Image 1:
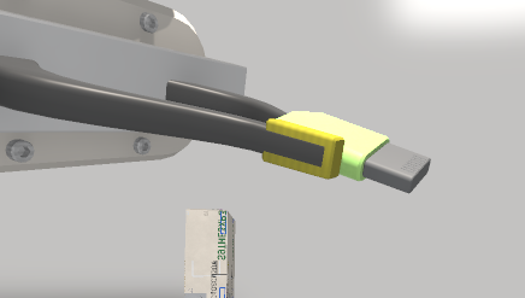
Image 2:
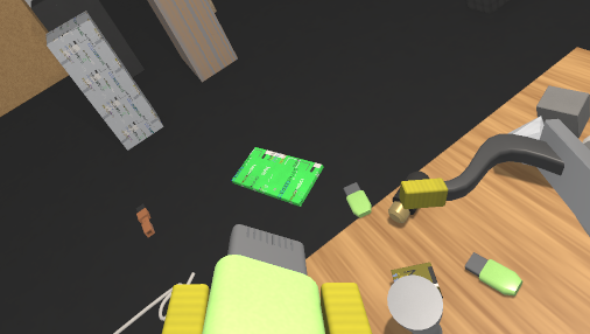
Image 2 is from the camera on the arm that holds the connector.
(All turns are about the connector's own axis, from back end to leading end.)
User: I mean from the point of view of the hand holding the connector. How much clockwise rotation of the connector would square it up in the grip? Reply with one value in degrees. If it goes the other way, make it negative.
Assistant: -18
